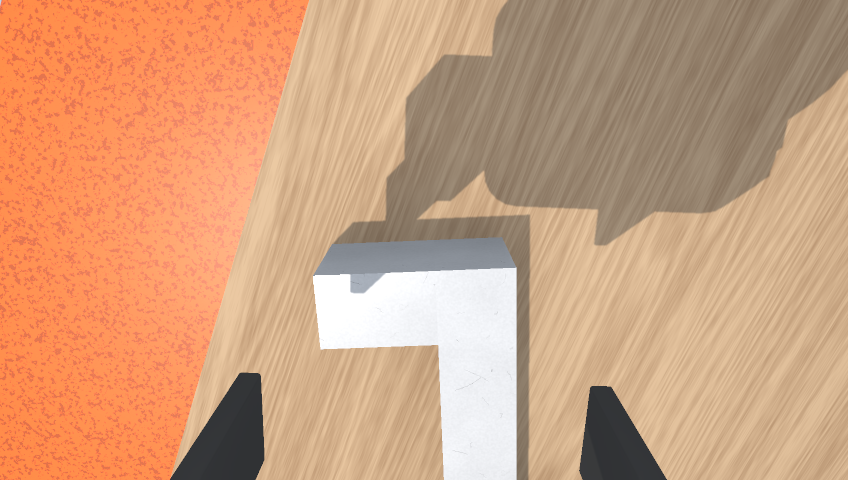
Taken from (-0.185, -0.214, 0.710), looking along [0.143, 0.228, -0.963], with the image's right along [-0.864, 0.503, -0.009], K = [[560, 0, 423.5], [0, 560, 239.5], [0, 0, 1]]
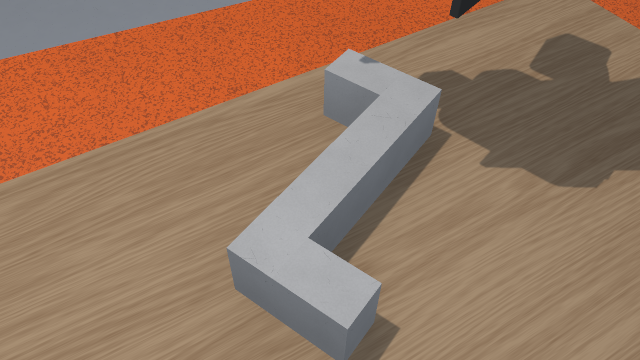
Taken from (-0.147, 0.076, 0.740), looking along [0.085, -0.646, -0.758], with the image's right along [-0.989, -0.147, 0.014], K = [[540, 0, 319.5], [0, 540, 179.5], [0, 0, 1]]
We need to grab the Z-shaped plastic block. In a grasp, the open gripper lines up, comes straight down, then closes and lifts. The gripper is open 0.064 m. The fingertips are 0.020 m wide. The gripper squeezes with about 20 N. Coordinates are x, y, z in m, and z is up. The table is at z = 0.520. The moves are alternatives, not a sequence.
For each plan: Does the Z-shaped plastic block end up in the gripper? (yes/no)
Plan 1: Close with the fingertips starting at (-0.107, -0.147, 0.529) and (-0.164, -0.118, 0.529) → yes
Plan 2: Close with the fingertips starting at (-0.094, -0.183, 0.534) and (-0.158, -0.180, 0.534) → no
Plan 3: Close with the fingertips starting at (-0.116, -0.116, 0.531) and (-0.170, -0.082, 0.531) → yes
